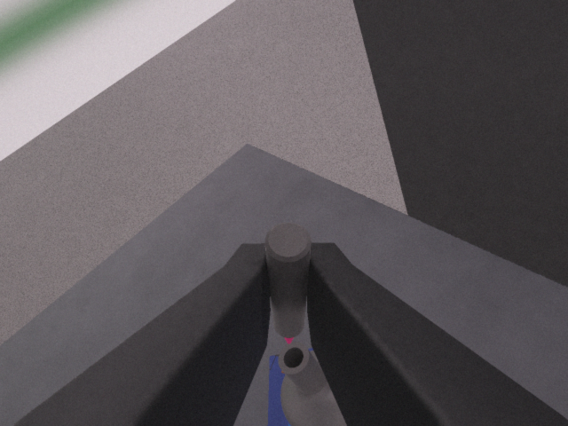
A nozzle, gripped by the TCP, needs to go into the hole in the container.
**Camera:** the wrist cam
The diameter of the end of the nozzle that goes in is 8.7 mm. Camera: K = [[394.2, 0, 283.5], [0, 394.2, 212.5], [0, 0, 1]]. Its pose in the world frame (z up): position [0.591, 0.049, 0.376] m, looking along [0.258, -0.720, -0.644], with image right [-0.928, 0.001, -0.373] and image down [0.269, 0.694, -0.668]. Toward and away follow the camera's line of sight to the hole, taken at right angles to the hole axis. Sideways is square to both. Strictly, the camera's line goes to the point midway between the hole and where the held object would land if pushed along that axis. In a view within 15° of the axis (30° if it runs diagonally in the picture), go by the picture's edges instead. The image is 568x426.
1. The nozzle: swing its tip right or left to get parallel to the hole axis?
Right
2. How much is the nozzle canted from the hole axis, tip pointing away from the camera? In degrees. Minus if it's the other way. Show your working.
Tip at (289, 341)
50 mm back along its center line: (288, 296)
If it were straight, that would be at (237, 277)
The difference has a component of 38.9 px toward the camera
At about 2.15 px/mm, that's 38.9 / 2.15 = 18.1 mm
Its top leans asin(18.1 / 50) = 21° that way, so its tip points away from the camera
=> 21
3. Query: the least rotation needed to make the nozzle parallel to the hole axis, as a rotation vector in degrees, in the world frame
[12, 21, 0]
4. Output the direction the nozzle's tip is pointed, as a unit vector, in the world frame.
[0.35, -0.20, -0.92]
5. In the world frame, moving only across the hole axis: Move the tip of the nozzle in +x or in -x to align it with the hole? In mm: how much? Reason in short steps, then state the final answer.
Move right ≈ -2.8 mm, along [-0.82, -0.57, 0.00]
Move away from the camera ≈ -0.6 mm, along [0.57, -0.82, 0.00]
x: -2.8 × -0.82 + -0.6 × 0.57 = 2.0 mm
=> +x, 2.0 mm
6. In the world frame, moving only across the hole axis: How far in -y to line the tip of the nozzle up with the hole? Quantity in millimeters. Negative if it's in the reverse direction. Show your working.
Move right ≈ -2.8 mm, along [-0.82, -0.57, 0.00]
Move away from the camera ≈ -0.6 mm, along [0.57, -0.82, 0.00]
y: -2.8 × -0.57 + -0.6 × -0.82 = 2.1 mm
=> -2.1
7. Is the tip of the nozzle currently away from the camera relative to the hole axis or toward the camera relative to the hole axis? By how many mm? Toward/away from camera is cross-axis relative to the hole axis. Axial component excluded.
Away, 0.6 mm
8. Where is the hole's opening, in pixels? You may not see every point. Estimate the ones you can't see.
(293, 357)
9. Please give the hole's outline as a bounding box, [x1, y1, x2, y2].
[283, 347, 303, 368]
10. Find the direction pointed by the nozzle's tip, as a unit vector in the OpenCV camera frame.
[0.01, 0.57, 0.82]
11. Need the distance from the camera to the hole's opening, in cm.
19.0 cm
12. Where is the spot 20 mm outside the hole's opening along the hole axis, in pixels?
(276, 336)
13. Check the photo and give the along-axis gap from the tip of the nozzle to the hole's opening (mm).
10.4 mm
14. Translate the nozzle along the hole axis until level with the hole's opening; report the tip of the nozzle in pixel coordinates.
(297, 352)
